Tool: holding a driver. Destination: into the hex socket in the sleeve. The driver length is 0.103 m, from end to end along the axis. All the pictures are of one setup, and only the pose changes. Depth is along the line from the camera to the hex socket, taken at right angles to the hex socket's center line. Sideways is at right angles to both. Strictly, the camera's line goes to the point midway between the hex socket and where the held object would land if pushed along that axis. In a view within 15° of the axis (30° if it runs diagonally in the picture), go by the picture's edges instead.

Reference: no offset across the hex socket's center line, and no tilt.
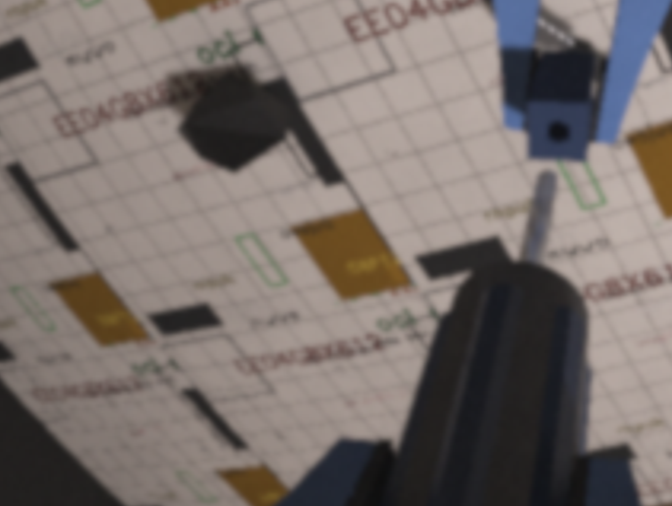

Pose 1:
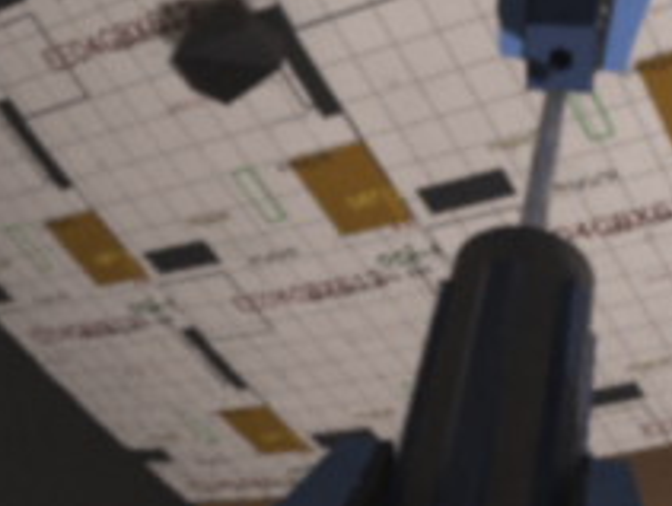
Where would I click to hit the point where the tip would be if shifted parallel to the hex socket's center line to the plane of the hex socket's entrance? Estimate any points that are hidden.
[558, 82]
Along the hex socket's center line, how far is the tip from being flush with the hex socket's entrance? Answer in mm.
5 mm

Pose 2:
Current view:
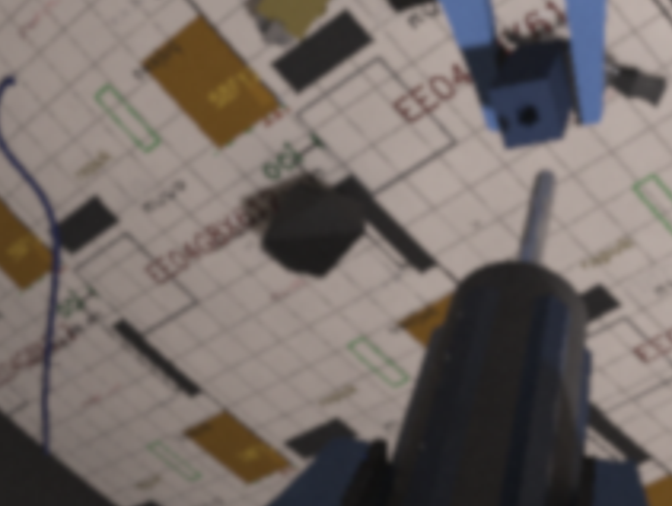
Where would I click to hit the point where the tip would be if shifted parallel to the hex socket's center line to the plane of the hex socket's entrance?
[556, 143]
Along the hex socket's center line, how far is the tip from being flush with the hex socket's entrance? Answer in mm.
15 mm

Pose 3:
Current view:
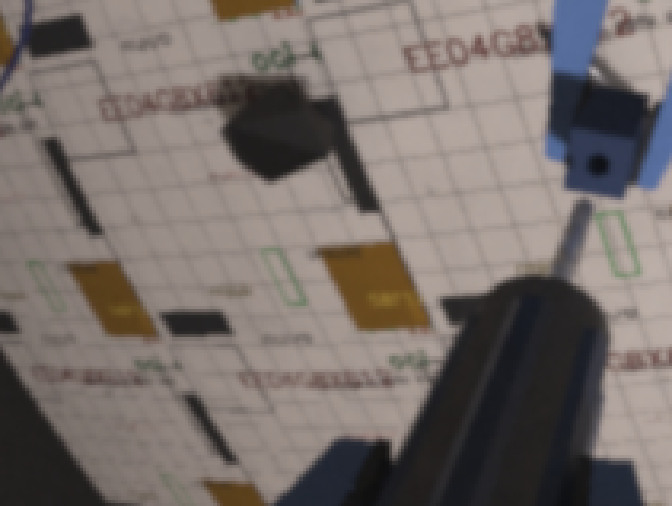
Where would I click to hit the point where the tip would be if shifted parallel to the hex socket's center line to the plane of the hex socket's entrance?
[593, 185]
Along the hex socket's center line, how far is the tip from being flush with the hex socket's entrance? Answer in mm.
10 mm

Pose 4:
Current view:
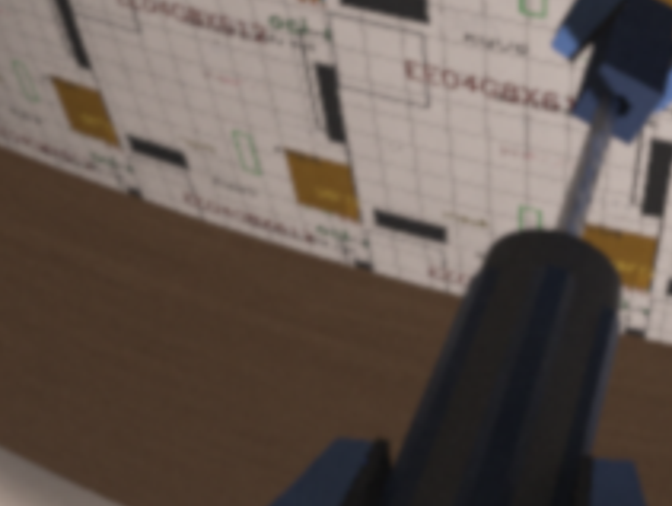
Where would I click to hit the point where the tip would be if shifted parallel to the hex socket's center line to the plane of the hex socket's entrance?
[609, 102]
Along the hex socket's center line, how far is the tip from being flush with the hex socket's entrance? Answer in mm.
0 mm

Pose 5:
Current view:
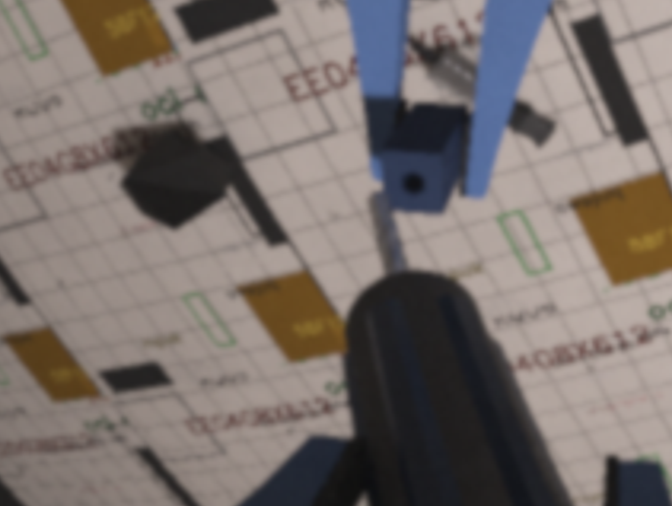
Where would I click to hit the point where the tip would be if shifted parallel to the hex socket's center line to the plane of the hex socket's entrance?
[394, 173]
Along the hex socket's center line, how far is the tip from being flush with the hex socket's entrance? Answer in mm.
12 mm

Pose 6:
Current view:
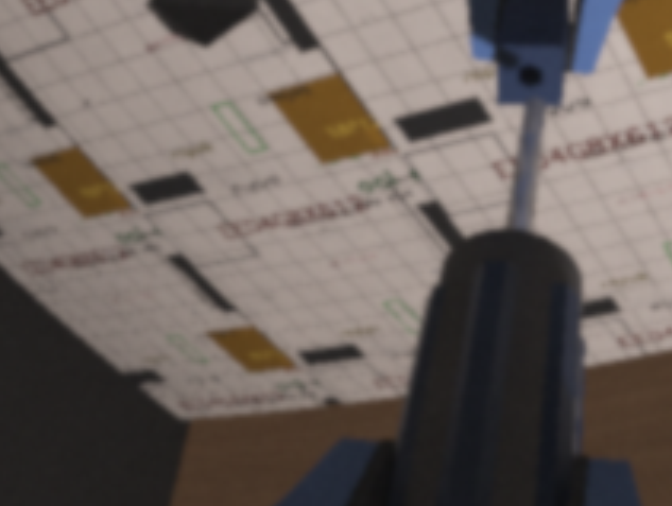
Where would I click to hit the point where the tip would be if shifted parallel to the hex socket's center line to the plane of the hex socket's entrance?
[539, 77]
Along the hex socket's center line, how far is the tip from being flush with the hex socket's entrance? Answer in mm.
8 mm

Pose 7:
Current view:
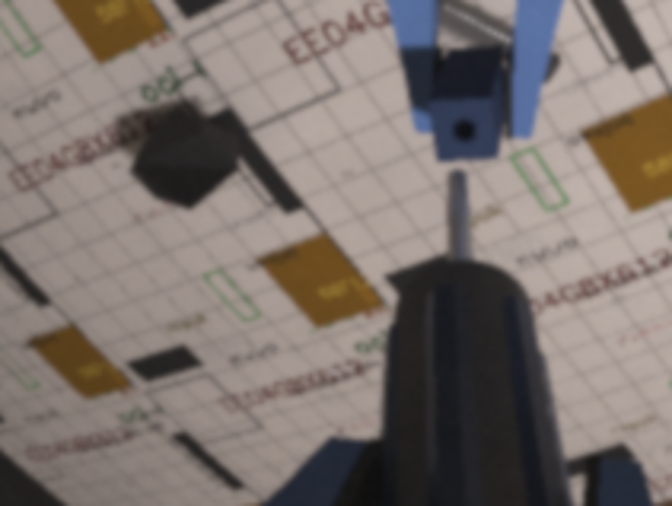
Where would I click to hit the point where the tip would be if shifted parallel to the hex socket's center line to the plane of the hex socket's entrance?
[464, 149]
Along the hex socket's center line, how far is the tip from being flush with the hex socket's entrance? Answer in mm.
11 mm
